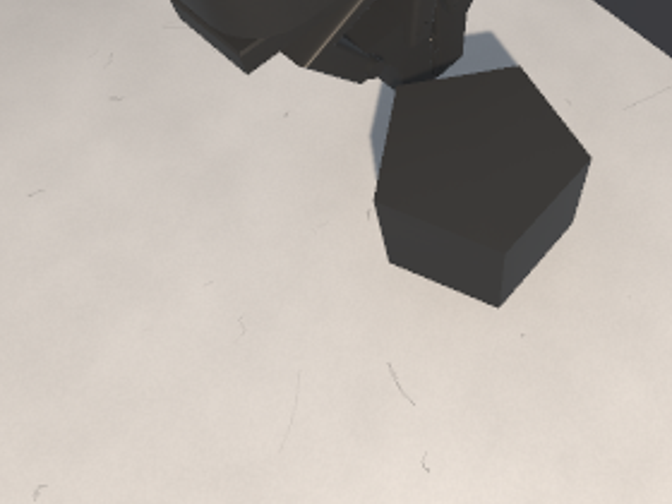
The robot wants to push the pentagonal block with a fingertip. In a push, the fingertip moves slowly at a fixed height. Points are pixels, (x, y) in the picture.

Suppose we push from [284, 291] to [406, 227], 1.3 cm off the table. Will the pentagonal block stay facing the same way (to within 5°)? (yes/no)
yes
